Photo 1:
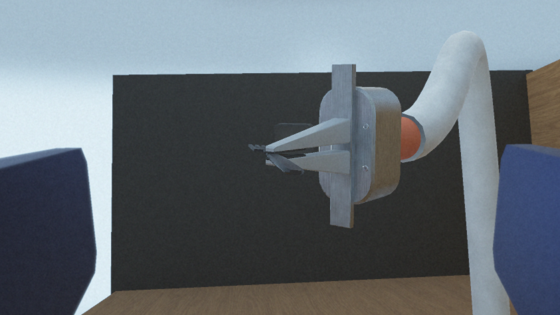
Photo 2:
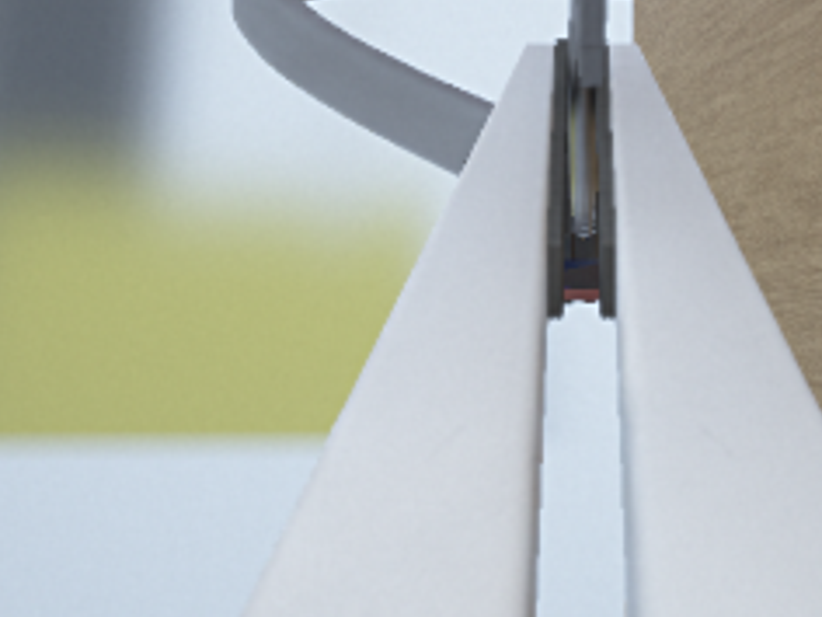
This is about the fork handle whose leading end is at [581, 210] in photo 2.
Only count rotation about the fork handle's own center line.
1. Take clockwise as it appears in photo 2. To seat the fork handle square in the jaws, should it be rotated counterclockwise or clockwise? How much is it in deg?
Clockwise, 5.3 deg
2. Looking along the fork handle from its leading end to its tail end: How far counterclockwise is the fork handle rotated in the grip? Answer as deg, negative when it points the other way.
-5.3
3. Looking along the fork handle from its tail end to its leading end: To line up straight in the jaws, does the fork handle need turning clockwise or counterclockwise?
Clockwise
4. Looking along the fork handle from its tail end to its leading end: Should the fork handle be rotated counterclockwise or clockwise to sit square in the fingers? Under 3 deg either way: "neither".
Clockwise
